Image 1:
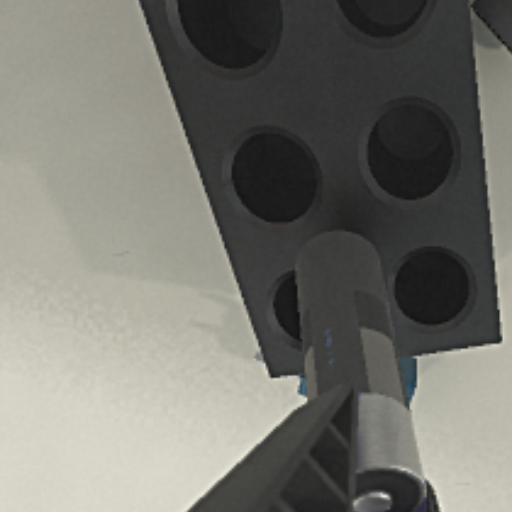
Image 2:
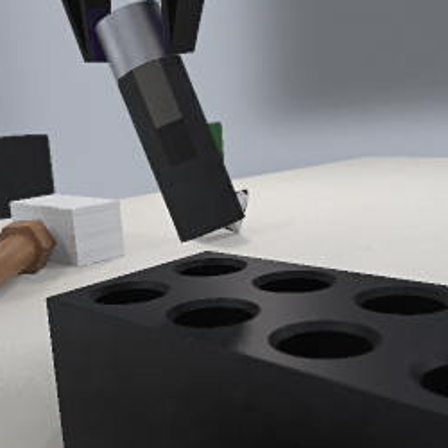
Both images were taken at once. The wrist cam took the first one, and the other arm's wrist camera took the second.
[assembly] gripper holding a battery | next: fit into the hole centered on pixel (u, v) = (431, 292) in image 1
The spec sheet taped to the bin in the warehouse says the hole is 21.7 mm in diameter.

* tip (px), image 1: (338, 267)
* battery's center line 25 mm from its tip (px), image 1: (348, 336)
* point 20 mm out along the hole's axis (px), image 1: (433, 322)
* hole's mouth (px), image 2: (129, 292)
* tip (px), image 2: (213, 230)
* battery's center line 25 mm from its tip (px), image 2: (182, 154)
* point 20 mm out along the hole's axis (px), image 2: (123, 228)
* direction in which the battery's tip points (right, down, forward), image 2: [0.38, 0.93, 0.00]
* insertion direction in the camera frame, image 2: [0.08, 0.98, 0.19]
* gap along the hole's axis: 16.7 mm
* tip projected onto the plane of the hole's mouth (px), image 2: (217, 283)
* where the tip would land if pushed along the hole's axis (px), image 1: (344, 245)
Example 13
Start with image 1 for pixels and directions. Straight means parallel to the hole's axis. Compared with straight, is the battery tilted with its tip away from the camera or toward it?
It's tilted with its tip toward the camera.
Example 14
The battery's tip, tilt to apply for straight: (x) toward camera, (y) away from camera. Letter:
y
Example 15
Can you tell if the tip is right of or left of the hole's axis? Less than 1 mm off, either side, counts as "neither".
left
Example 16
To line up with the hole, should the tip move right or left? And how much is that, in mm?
25.3 mm right
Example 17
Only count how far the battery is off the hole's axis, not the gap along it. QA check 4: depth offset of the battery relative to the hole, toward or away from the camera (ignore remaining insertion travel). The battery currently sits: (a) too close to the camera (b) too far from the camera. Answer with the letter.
a
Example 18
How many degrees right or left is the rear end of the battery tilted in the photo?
11.4° right.
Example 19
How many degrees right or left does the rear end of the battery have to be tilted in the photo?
11.4° left.
